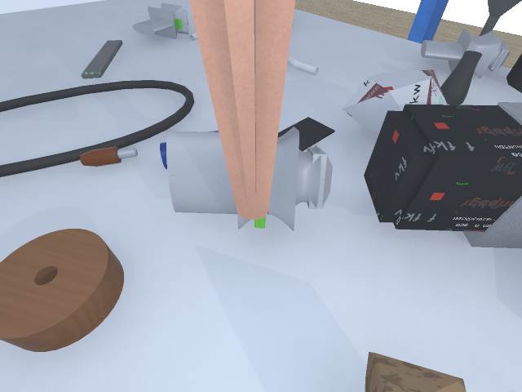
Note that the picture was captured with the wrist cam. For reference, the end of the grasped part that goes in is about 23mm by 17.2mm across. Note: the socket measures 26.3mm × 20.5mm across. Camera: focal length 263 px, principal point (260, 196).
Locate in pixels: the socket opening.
(383, 167)
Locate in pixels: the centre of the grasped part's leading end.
(329, 177)
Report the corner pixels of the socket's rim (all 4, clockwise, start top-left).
(386, 128), (402, 158), (380, 205), (368, 174)
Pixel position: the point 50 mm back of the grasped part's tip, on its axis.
(215, 174)
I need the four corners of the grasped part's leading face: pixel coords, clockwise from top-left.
(328, 162), (332, 166), (330, 192), (326, 186)
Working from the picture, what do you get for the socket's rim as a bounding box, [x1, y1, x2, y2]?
[368, 128, 402, 205]
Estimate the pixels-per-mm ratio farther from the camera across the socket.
1.0
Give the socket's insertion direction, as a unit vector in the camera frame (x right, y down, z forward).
[1.00, 0.03, -0.03]
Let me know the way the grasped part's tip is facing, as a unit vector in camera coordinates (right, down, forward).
[1.00, 0.03, -0.03]
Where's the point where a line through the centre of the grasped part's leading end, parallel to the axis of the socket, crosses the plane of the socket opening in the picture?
(383, 178)
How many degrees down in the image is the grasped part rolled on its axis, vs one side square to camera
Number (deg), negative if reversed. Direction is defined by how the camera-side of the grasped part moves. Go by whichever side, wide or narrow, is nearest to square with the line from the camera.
15
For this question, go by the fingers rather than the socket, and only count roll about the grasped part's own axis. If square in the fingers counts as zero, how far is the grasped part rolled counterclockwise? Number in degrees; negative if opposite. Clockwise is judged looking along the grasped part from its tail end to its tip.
28
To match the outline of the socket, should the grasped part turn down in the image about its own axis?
Yes
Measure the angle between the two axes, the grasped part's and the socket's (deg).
0°
